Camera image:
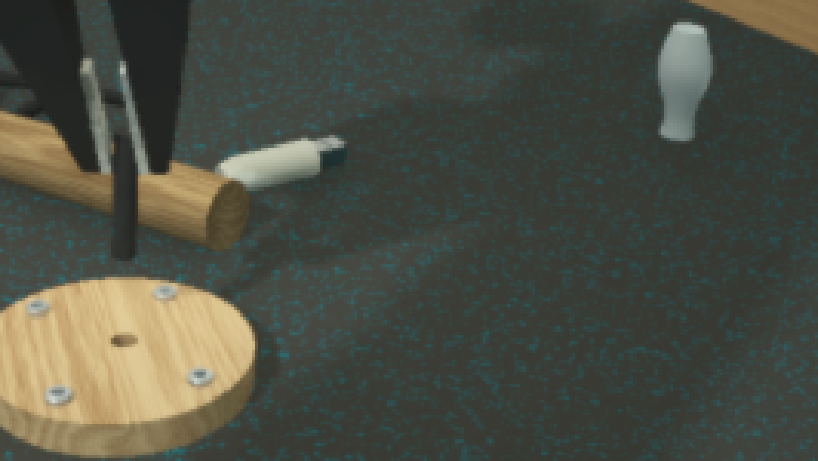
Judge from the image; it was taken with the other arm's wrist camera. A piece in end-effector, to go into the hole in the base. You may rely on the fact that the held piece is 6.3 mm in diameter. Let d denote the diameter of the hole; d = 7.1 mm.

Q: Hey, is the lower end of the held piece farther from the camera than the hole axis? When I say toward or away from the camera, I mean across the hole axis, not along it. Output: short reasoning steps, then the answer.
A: Bottom at (123, 255), hole at (124, 340)
Gap along the axis ≈ 22.1 mm
Pushed straight in, it lands at (127, 332)
Its miss has a component of 7.4 px farther from the camera
Scale that way ≈ 2.04 px/mm
Offset = 7.4 / 2.04 = 3.6 mm
Answer: yes
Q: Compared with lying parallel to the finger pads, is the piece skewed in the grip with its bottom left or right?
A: left
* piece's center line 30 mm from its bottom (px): (126, 142)
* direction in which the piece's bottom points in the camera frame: [-0.03, 0.89, 0.46]
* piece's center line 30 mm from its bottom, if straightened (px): (118, 142)
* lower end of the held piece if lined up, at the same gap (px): (120, 262)
